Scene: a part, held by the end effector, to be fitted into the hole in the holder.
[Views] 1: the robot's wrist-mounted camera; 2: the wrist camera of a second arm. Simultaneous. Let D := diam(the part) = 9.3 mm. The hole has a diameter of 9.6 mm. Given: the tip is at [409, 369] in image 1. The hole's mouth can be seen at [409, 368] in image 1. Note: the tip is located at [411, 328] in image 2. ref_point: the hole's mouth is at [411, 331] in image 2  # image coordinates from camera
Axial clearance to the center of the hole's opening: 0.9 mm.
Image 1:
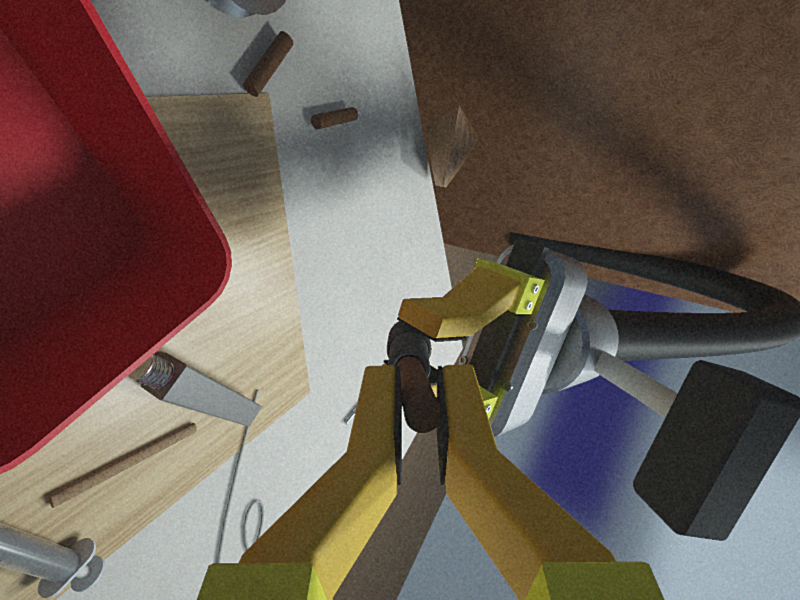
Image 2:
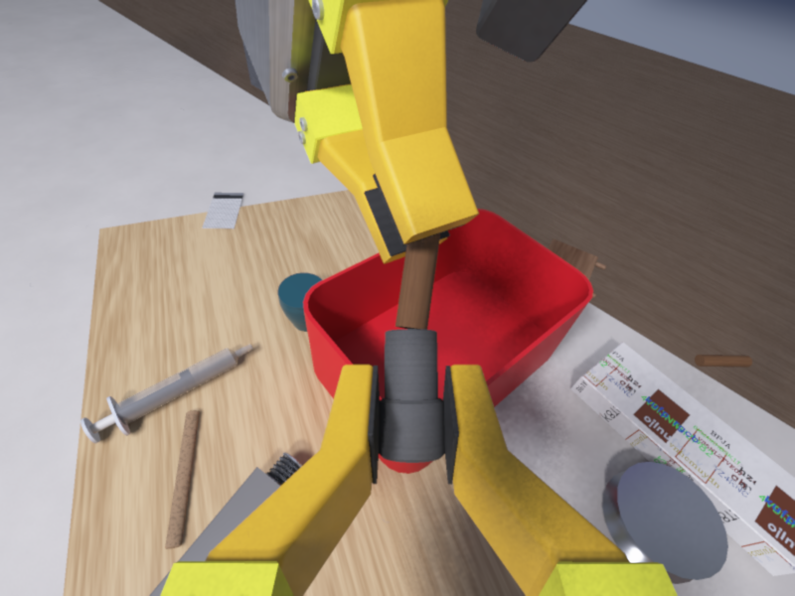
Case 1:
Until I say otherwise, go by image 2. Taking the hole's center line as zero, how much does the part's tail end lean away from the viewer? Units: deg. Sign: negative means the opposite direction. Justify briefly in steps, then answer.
Tip at [411, 328]
20 mm back along its center line: [420, 260]
If it were straight, that would be at [410, 261]
The difference has a component of 0.8 px toward the viewer
At about 0.93 px/mm, that's 0.8 / 0.93 = 0.9 mm
Its tail end leans asin(0.9 / 20) = 3° that way, so its tip points away from the viewer
Answer: -3
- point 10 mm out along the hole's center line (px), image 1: [409, 381]
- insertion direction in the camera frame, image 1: [0.01, -0.24, 0.97]
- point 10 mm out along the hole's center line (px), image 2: [410, 297]
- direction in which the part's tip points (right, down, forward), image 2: [-0.14, 0.98, -0.12]
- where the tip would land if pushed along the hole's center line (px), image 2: [411, 331]
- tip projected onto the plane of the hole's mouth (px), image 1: [409, 368]
